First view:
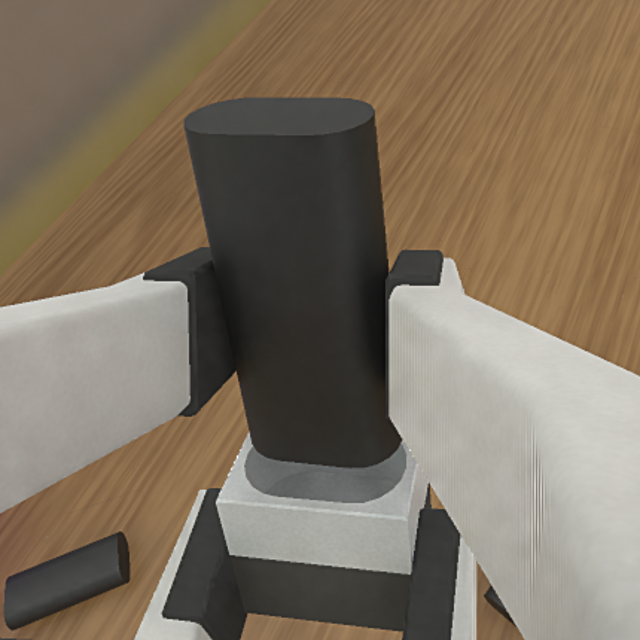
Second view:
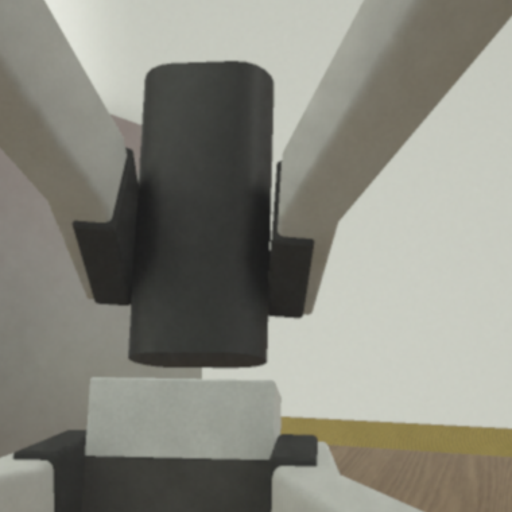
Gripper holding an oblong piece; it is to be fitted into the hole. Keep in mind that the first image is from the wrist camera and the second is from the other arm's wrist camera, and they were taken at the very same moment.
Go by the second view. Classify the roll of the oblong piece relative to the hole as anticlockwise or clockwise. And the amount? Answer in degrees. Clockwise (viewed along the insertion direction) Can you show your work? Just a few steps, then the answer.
Across its tip, its midline runs from (130, 360) to (266, 360)
Matched to the hole, that would run from (130, 359) to (266, 361)
So it's rolled about 2° clockwise
Answer: Clockwise, 2°
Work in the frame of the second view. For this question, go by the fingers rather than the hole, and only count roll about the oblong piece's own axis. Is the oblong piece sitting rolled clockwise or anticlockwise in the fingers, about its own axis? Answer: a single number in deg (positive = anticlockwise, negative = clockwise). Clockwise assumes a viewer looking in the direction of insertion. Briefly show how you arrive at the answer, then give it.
Across its tip, its midline runs from (130, 360) to (266, 360)
Square in the fingers, that would run from (128, 358) to (266, 362)
So it's rolled about 7° clockwise
Answer: -7
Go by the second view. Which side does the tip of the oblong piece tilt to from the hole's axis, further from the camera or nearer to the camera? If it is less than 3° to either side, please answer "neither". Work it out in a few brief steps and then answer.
Tip at (198, 360)
50 mm back along its center line: (207, 138)
If it were straight, that would be at (207, 135)
The difference has a component of 2.5 px further from the camera
At about 2.34 px/mm, that's 2.5 / 2.34 = 1.1 mm
Its back end leans asin(1.1 / 50) = 1° that way, so its tip points nearer to the camera
Answer: neither
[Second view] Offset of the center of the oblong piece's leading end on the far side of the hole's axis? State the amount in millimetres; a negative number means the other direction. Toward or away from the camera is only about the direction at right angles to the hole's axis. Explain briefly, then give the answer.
The second view: tip at (198, 360), hole at (192, 386)
The first view: tip at (326, 431), hole at (325, 460)
Let g be the gap along the axis, d the offset away from the second view's camera, and s the offset to the right in the second view
s ≈ 0.8 mm
In the second view it looks 5.5 mm out along the axis: 0.99 g - 0.14 d = 5.5
In the first view it looks 4.9 mm out along the axis: 0.69 g + 0.71 d - 0.14 s = 4.9
Solving: g = 5.8 mm, d = 1.5 mm
Answer: +1.5
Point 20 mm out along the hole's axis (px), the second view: (197, 292)
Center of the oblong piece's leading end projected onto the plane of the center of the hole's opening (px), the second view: (196, 388)
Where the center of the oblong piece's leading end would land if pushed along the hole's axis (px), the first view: (330, 454)
